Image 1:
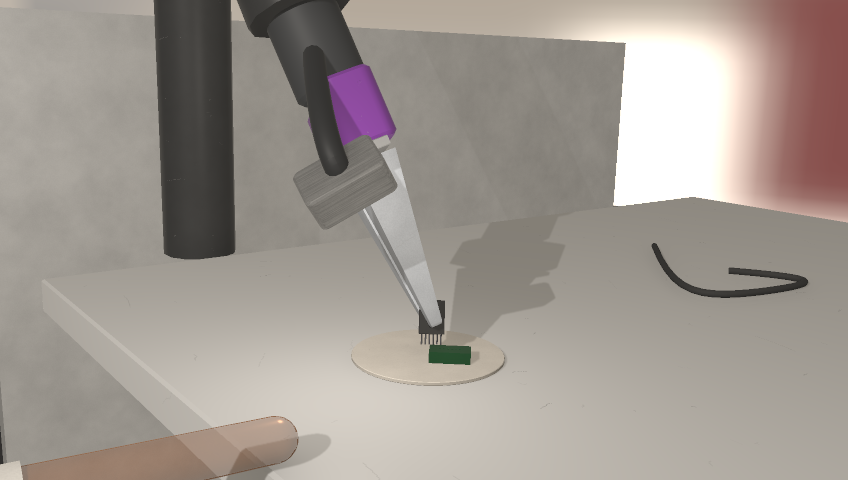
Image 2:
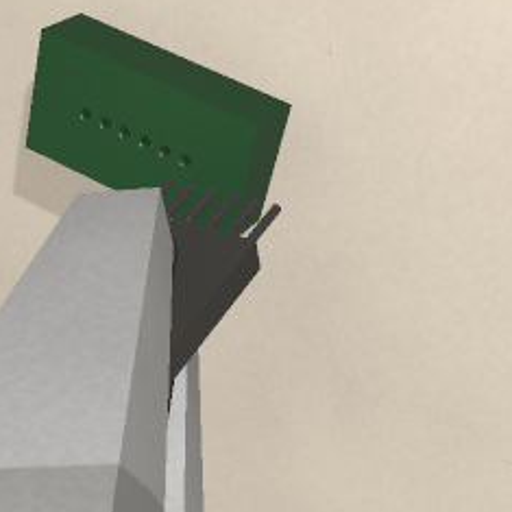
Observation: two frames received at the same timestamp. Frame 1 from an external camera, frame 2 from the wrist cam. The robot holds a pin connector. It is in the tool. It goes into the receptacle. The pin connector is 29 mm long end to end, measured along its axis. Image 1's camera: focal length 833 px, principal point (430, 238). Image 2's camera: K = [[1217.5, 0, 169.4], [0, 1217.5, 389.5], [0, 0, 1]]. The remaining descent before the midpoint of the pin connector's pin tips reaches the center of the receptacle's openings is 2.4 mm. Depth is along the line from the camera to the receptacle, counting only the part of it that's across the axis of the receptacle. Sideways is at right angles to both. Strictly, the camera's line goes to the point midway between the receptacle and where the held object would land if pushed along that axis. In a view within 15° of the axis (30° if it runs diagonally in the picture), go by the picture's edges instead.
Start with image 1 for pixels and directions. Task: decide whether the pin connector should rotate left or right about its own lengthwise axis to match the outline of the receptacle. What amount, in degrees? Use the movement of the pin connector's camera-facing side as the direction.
left, 14 degrees

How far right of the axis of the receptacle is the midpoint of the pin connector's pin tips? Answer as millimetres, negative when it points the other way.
-12.3

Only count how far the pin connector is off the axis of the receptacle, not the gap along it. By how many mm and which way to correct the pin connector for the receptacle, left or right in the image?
12.3 mm right

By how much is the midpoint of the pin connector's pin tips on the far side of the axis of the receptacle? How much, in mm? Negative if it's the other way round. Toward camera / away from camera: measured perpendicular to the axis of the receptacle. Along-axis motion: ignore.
+0.8

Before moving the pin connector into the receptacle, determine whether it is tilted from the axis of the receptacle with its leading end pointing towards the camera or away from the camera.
towards

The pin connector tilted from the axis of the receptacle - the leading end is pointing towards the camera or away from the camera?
towards

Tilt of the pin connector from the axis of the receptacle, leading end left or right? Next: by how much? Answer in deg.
0 degrees

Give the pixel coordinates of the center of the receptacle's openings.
(450, 349)

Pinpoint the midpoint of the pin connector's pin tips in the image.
(431, 344)

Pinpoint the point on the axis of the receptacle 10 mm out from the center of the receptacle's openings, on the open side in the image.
(450, 334)

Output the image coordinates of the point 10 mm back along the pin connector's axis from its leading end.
(431, 328)

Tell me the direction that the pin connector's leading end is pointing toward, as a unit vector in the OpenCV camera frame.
[-0.03, 0.99, -0.10]

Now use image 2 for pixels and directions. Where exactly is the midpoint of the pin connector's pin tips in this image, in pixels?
(222, 194)

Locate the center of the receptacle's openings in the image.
(134, 137)

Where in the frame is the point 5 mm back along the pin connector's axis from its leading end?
(197, 224)

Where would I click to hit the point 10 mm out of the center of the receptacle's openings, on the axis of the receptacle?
(82, 167)

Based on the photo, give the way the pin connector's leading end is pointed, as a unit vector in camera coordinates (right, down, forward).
[0.53, -0.68, 0.51]

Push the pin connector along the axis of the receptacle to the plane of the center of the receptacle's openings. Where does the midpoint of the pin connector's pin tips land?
(233, 187)

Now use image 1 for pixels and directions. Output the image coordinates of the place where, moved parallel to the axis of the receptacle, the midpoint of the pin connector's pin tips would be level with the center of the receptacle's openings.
(431, 348)

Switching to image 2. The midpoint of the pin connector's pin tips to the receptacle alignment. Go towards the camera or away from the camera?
away
